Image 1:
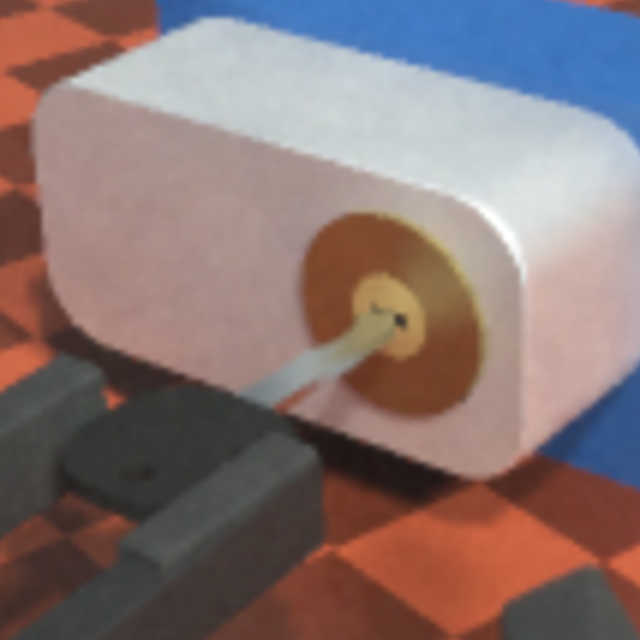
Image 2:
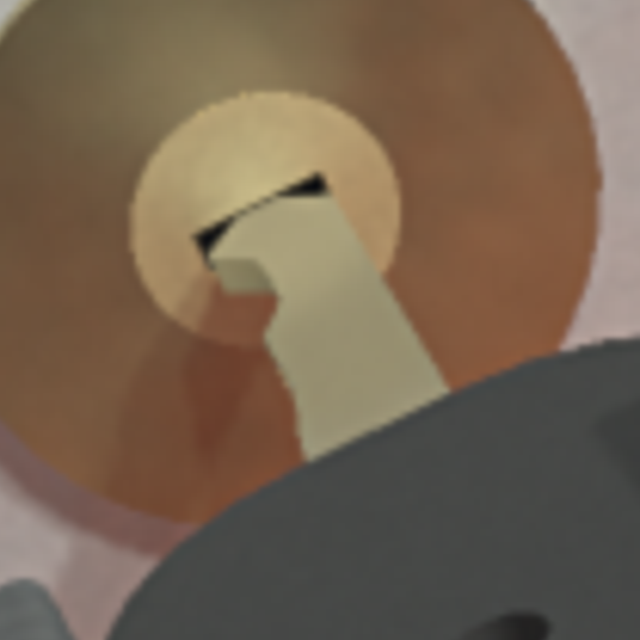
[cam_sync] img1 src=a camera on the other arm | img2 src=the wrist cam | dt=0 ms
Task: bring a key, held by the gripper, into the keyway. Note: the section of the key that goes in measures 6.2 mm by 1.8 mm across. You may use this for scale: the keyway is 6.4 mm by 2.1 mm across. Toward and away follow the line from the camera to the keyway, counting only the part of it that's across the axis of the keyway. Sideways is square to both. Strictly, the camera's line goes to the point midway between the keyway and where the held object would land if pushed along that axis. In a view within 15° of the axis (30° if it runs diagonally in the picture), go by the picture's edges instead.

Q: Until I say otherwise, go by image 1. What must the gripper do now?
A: It's lined up and straight, so slide it straight in.

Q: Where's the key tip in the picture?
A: [388, 317]

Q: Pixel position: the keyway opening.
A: [389, 316]

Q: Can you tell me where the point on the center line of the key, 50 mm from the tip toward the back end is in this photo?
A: [140, 481]

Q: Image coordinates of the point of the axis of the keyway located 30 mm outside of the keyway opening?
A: [247, 409]

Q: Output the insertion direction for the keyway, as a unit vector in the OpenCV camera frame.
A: [0.58, -0.41, 0.70]

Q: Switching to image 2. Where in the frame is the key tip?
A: [266, 223]

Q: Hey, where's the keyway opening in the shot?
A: [265, 221]

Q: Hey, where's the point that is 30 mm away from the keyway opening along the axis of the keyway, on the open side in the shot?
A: [392, 459]

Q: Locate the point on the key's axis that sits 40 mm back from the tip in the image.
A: [447, 561]

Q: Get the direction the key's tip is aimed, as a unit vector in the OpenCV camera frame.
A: [0.03, -0.35, 0.94]

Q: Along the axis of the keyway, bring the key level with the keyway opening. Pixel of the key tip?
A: [265, 222]

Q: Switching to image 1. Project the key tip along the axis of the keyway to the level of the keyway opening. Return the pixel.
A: [389, 317]
